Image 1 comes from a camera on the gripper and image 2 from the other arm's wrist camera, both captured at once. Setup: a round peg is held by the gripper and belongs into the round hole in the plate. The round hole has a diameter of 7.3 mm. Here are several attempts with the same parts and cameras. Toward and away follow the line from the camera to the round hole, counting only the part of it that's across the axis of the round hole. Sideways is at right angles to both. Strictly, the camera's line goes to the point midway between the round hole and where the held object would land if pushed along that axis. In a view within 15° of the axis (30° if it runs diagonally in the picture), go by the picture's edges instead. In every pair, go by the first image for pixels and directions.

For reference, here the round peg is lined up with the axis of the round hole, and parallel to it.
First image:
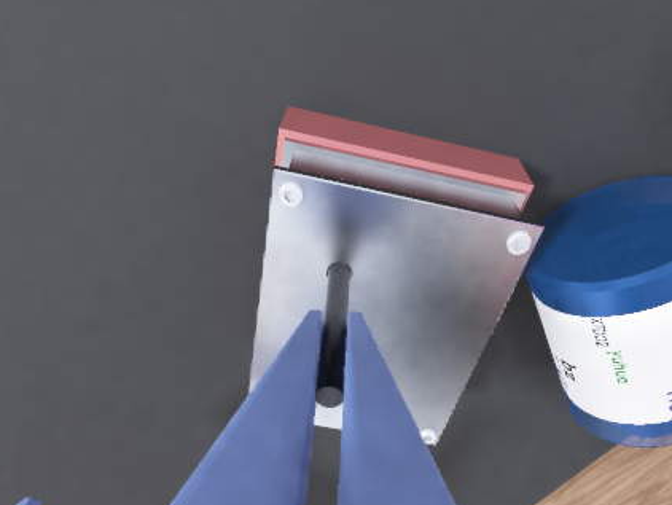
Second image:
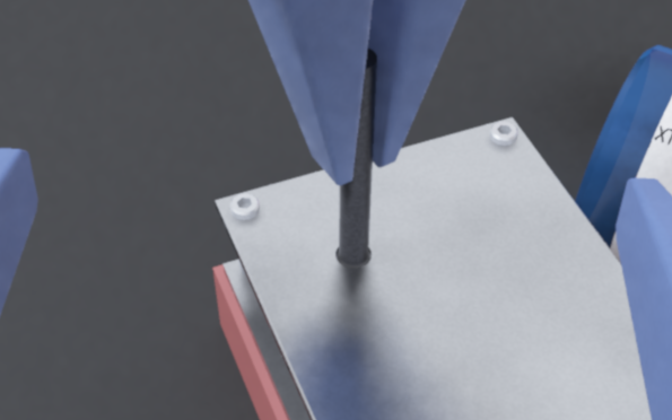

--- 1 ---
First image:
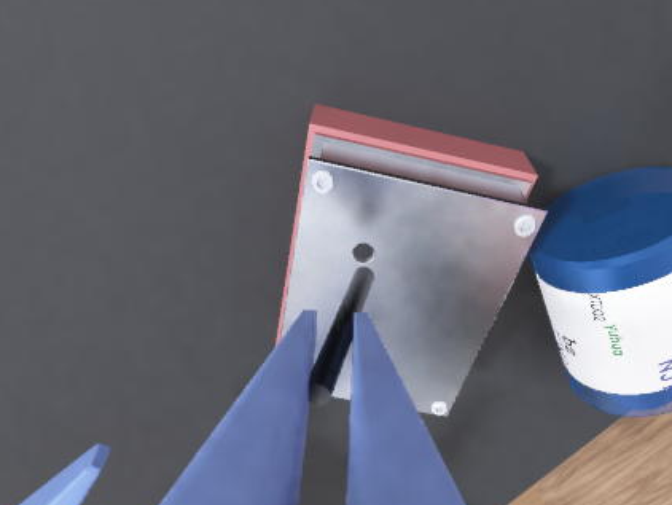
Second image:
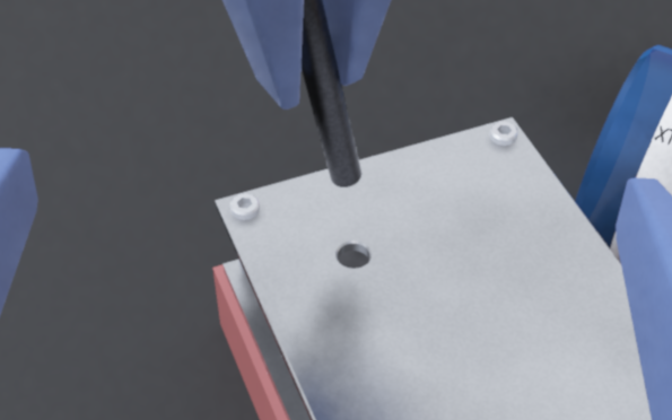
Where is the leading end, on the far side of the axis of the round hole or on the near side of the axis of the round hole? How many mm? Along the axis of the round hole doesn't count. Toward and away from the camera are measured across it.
Near side, 4.0 mm
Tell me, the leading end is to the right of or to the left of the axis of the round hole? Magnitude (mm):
Right, 0.4 mm
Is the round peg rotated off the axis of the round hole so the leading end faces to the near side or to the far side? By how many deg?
Far side, 1.1 deg
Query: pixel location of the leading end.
(364, 276)

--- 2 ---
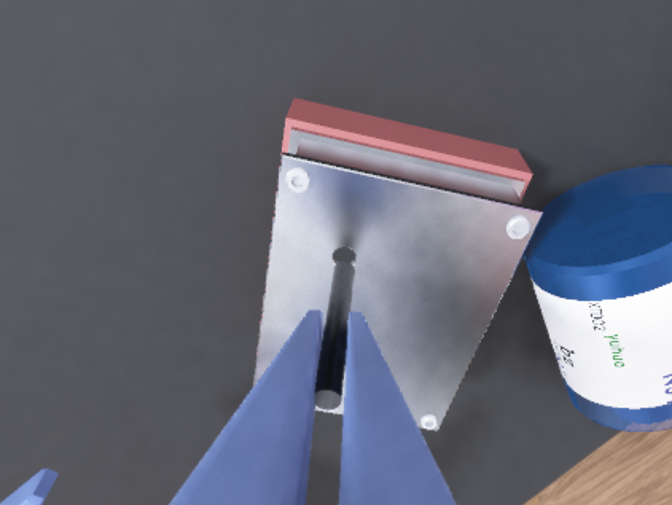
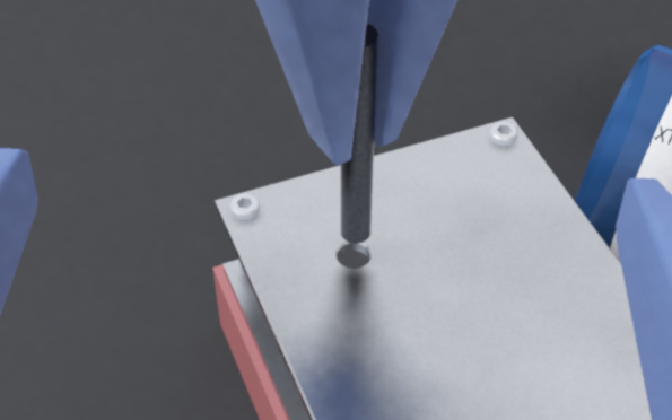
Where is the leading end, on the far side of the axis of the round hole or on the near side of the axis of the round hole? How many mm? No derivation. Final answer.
Far side, 0.2 mm
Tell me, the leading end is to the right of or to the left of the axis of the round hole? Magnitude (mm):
Right, 0.3 mm
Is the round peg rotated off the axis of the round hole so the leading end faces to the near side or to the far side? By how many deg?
Near side, 2.4 deg
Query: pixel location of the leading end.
(344, 271)

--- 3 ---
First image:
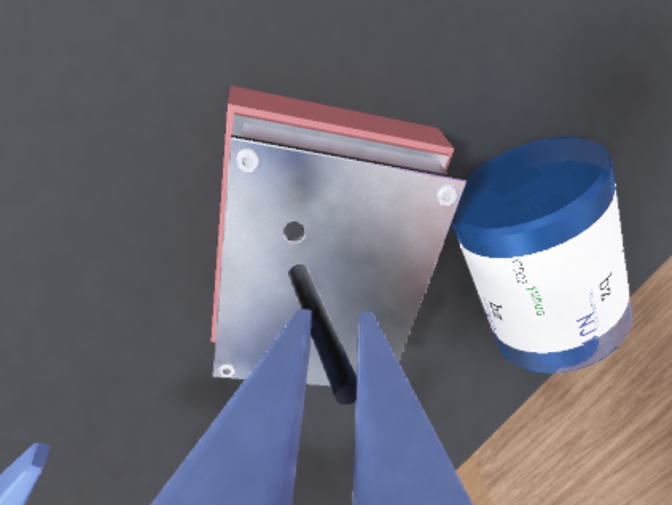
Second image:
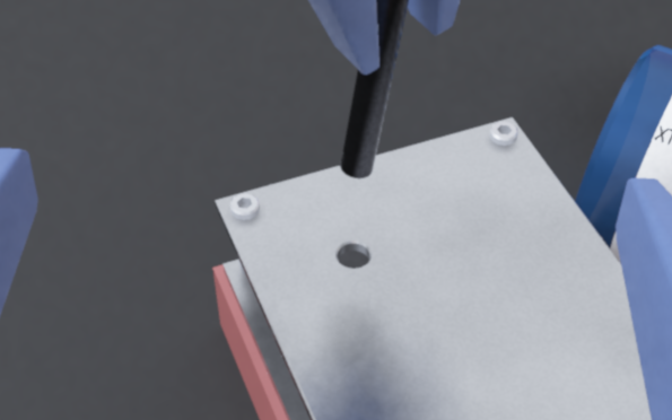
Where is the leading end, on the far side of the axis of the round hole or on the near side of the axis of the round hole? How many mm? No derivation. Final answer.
Far side, 0.1 mm
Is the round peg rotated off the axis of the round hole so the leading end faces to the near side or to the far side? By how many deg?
Near side, 0.6 deg
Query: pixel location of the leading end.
(298, 274)

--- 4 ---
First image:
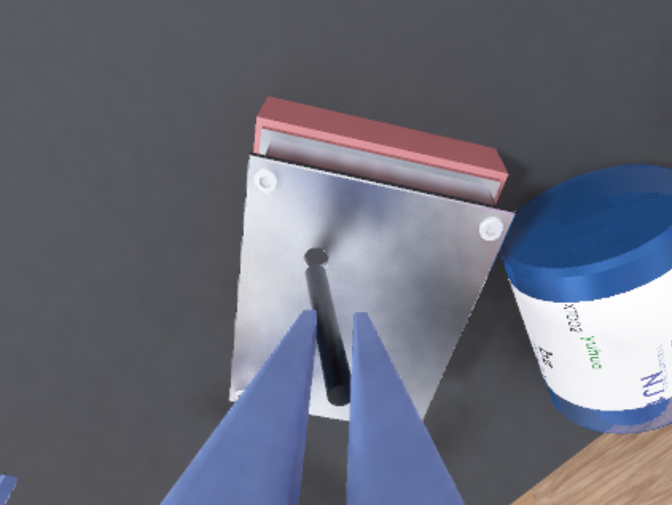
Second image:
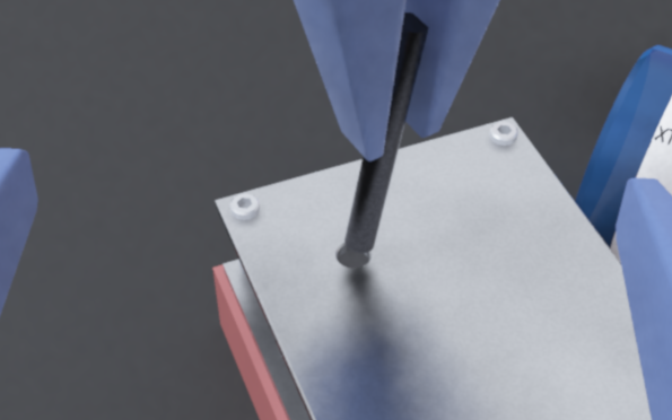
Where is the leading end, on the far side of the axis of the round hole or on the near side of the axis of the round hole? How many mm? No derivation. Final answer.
Far side, 1.8 mm
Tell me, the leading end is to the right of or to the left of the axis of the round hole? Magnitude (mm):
Right, 0.4 mm
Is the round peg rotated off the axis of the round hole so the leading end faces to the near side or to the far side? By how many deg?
Far side, 2.0 deg
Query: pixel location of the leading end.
(315, 274)

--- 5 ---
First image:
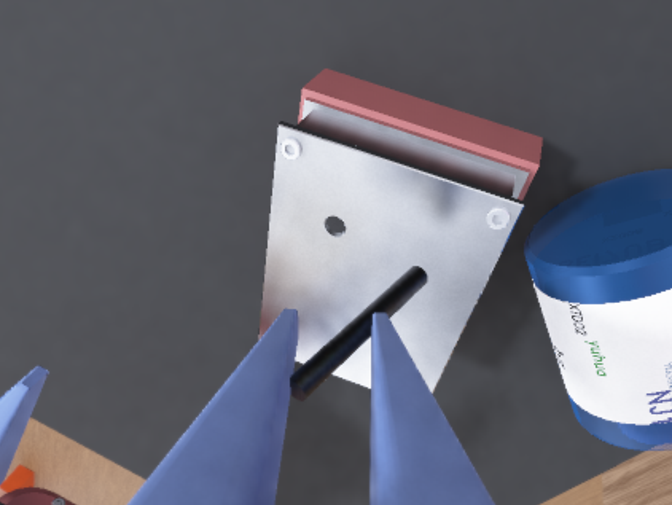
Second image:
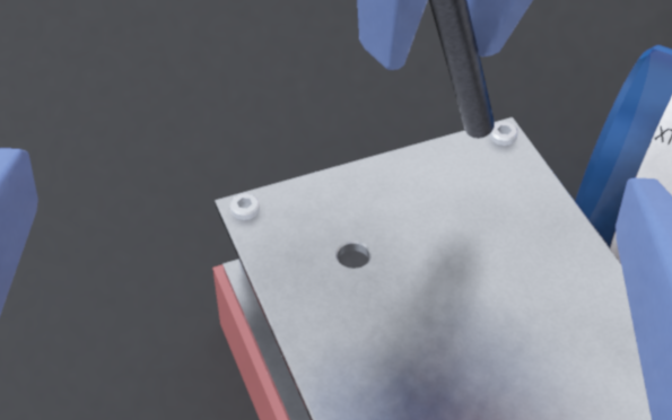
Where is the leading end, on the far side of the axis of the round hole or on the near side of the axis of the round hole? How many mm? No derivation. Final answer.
Near side, 12.9 mm
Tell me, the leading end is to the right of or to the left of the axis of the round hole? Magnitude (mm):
Right, 30.2 mm
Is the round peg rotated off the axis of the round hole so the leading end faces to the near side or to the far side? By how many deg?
Near side, 11.8 deg
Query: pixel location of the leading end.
(418, 275)
